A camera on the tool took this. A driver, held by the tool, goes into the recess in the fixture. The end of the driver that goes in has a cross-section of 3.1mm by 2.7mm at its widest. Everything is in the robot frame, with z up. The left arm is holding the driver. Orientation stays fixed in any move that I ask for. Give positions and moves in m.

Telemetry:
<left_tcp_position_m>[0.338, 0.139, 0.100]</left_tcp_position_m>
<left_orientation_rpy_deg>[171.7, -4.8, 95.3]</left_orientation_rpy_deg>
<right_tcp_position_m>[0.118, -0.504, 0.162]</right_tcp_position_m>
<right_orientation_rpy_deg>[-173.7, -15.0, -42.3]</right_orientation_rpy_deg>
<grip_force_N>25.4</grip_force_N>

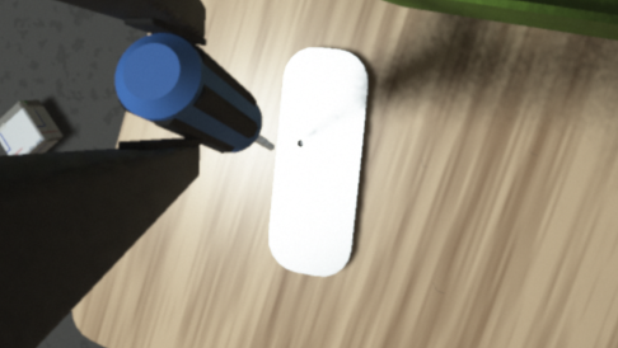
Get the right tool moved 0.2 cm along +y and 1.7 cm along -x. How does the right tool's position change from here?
[-0.017, 0.002, 0.000]
